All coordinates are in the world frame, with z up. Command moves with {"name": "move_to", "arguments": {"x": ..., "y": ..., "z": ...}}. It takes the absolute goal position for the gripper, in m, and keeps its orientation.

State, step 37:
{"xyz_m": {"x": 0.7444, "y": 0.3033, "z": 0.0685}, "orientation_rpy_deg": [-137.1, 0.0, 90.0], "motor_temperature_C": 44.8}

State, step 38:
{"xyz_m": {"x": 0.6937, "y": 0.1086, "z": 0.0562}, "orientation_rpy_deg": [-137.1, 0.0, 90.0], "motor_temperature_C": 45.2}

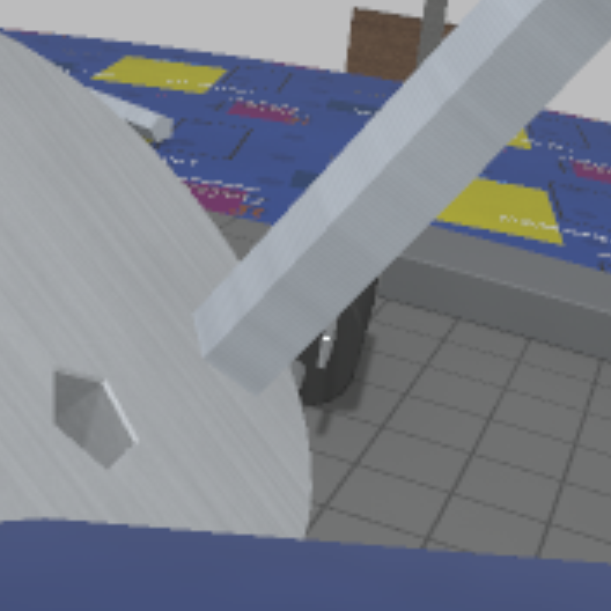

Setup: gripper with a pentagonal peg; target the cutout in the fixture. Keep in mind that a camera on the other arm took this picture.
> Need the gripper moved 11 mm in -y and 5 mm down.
{"name": "move_to", "arguments": {"x": 0.6937, "y": 0.0976, "z": 0.0512}}

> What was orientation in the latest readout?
[-137.1, 0.0, 90.0]
